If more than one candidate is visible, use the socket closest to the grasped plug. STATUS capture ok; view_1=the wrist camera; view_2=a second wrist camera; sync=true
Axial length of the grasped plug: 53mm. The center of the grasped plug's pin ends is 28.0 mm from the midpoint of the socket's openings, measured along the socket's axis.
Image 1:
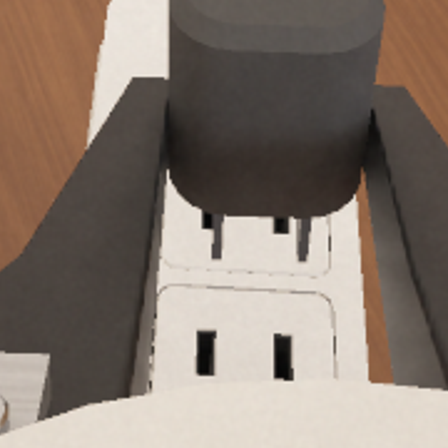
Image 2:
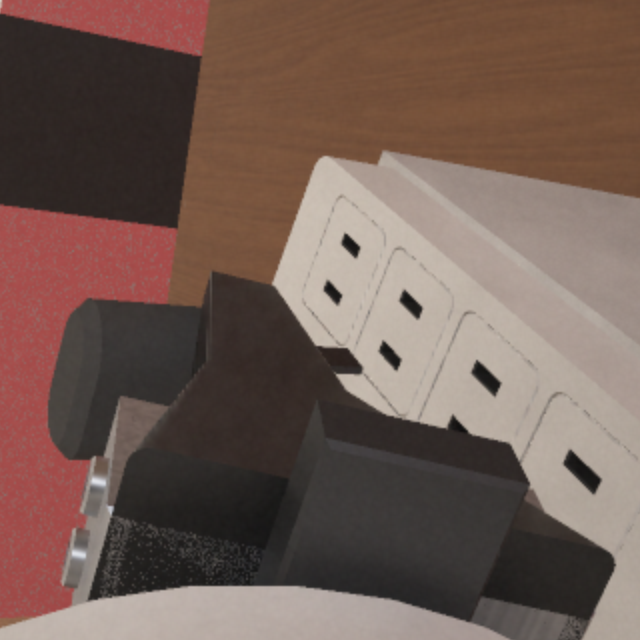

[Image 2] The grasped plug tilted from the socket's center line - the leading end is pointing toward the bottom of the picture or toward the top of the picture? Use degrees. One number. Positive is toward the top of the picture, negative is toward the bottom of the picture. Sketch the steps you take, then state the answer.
Leading end at (345, 391)
50 mm back along its center line: (81, 378)
If it were straight, that would be at (86, 373)
The difference has a component of 5.3 px toward the bottom of the picture
At about 6.31 px/mm, that's 5.3 / 6.31 = 0.8 mm
Its rear end leans asin(0.8 / 50) = 1° that way, so its leading end points toward the top of the picture
=> 1
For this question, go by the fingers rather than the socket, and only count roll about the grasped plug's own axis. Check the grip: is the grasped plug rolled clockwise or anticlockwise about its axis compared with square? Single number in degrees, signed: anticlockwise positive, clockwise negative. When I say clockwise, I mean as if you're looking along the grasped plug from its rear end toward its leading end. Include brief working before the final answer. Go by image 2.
Across its leading end, its midline runs from (333, 423) to (357, 357)
Square in the fingers, that would run from (333, 423) to (357, 357)
So it's rolled about 0°
=> 0
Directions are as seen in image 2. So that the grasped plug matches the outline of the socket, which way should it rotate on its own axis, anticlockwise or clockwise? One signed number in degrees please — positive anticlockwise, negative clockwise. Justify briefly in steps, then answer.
Across its leading end, its midline runs from (333, 423) to (357, 357)
Matched to the socket, that would run from (333, 423) to (357, 357)
So it's rolled about 0°
=> 0
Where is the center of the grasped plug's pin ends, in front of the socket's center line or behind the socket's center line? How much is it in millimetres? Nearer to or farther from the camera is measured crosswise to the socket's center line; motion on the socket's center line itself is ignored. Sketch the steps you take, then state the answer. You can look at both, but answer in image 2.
Image 2: leading end at (345, 391), socket at (473, 405)
Image 1: leading end at (259, 244), socket at (244, 354)
Let g be the gap along the axis, d the offset away from image 2's camera, and s the offset downward in image 2
s ≈ -1.1 mm
In image 2 it looks 22.3 mm out along the axis: 0.75 g + 0.66 d = 22.3
In image 1 it looks -0.4 mm across the axis (right is positive): -0.65 d - 0.76 s = -0.4
Solving: g = 28.1 mm, d = 1.9 mm
=> Behind, 1.9 mm
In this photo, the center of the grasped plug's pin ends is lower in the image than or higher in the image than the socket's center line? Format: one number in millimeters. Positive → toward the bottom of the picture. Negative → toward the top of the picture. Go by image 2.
-1.1
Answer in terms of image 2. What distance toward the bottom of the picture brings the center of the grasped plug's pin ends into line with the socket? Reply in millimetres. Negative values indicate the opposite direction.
1.1
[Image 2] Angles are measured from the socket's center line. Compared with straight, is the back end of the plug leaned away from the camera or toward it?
Away from the camera
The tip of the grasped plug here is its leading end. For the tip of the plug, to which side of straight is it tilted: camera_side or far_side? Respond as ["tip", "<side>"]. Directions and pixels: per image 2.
["tip", "camera_side"]
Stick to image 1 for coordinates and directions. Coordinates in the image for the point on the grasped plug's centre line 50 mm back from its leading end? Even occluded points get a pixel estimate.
(276, 5)
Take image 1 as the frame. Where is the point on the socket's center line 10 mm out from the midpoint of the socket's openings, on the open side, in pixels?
(249, 321)
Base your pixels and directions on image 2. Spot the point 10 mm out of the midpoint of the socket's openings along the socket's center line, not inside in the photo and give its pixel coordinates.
(431, 403)
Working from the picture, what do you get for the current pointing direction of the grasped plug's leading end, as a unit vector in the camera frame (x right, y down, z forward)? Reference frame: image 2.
[0.92, 0.12, 0.36]
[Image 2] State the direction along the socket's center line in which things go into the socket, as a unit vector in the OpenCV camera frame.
[0.90, 0.15, 0.41]
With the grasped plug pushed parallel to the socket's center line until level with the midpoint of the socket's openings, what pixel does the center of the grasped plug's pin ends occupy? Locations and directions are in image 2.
(466, 399)
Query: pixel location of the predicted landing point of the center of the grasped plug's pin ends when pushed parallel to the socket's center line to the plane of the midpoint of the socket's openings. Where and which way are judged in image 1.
(244, 341)
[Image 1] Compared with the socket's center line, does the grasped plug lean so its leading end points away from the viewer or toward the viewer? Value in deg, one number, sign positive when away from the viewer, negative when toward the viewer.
-2
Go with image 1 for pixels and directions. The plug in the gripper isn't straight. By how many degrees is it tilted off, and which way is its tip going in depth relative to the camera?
2°, tip toward the camera
